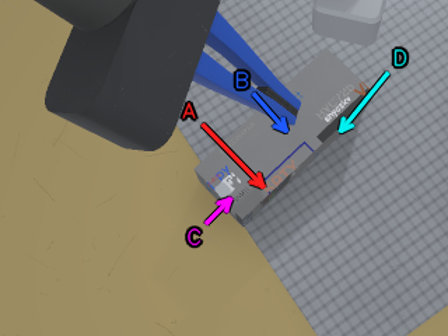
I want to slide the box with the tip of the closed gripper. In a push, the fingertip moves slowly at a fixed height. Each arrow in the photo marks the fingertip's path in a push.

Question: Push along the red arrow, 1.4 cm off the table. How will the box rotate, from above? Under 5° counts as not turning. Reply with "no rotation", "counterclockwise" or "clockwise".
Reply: counterclockwise
